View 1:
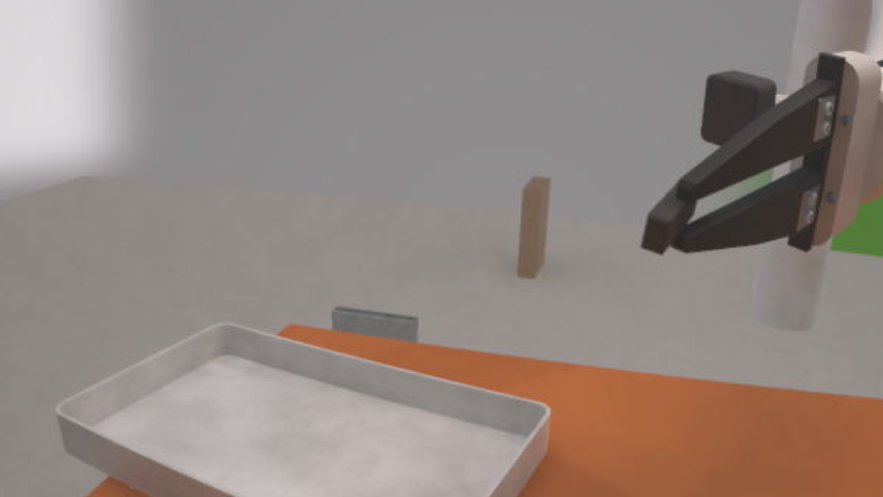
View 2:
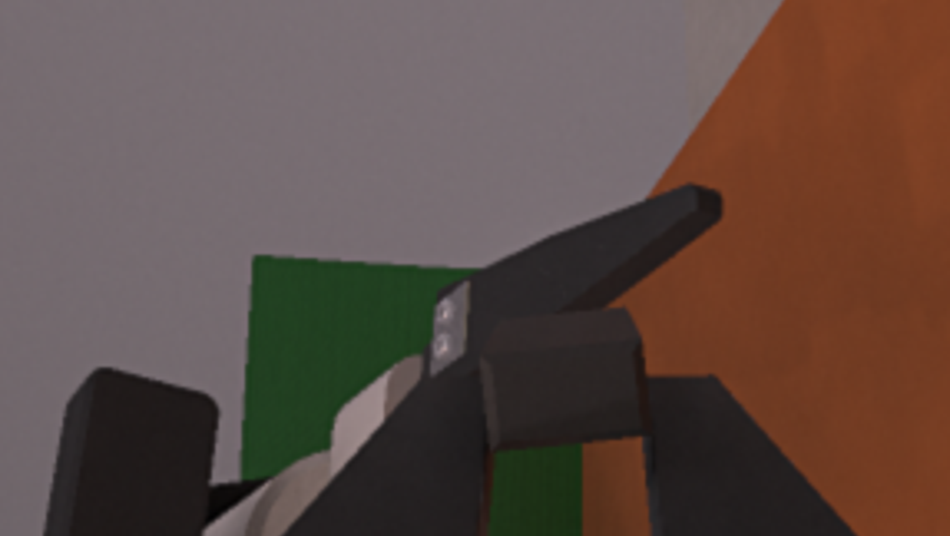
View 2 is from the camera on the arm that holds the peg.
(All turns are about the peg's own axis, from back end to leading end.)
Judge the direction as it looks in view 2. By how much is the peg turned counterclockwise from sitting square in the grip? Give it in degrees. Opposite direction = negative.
6
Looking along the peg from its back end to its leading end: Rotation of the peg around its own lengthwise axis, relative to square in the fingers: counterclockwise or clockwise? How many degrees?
6° counterclockwise
